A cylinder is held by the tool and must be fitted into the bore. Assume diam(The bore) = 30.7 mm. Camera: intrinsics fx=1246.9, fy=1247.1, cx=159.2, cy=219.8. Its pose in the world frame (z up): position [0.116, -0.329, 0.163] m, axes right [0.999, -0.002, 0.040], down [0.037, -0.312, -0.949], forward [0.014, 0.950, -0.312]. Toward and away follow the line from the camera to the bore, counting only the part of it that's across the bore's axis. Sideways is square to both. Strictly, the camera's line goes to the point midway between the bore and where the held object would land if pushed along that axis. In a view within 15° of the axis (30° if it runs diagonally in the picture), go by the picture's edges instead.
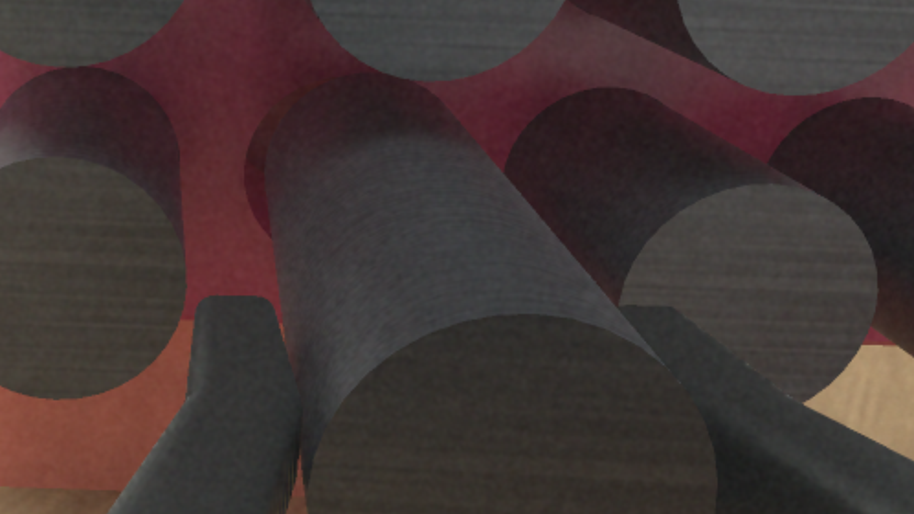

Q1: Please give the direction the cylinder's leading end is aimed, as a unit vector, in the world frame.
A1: [0.05, 1.00, -0.02]
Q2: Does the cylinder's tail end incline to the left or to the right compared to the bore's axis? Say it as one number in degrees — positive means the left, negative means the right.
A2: +2
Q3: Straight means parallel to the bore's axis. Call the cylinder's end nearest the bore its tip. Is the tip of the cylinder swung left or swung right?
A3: It's swung right.
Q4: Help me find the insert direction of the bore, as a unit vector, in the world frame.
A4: [0.00, 1.00, 0.00]
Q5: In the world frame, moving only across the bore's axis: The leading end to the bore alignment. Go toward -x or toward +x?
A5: -x
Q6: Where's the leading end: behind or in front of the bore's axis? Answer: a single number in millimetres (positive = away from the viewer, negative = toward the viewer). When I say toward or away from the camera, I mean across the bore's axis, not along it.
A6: -1.1
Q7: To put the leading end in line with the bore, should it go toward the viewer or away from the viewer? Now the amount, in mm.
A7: 1.1 mm away
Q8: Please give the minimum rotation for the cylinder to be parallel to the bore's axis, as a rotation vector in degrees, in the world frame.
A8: [1, 0, 3]
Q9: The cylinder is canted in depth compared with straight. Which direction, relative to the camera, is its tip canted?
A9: Away from the camera
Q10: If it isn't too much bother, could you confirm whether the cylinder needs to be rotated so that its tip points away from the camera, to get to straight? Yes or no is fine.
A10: No
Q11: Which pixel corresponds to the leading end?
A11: x=366, y=173
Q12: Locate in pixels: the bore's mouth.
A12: x=341, y=172
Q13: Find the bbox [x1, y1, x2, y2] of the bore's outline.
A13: [244, 77, 438, 263]
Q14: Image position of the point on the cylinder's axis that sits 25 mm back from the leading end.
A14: x=387, y=222
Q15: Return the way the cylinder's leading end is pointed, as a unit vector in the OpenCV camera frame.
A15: [0.05, -0.29, 0.96]
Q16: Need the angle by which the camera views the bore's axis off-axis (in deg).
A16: 18
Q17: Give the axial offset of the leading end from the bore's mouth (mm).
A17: 9.4
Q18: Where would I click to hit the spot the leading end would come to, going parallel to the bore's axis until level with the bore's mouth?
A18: x=356, y=156
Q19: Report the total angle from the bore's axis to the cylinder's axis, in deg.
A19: 3
